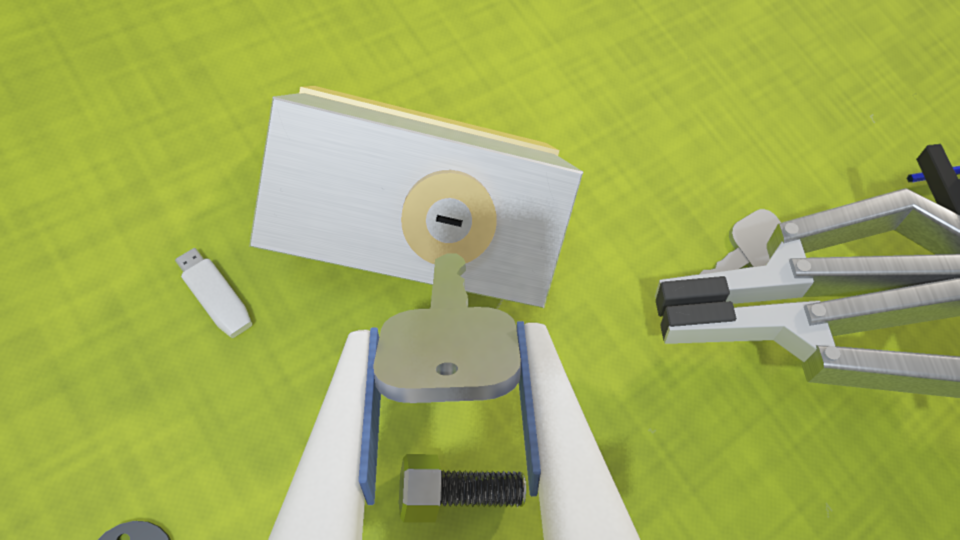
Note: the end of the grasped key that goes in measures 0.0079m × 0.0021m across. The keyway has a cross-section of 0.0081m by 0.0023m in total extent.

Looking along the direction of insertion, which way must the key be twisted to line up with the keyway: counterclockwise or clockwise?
clockwise

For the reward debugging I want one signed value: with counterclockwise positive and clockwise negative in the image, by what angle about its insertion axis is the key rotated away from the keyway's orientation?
16°

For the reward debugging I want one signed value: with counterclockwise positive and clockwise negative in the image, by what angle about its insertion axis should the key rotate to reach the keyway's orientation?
-16°

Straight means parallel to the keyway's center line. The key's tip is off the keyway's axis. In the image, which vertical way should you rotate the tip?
Down

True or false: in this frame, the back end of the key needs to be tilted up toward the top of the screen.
True

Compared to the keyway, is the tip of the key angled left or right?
Right.

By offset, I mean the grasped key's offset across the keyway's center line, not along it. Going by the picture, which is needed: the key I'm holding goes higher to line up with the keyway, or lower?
higher
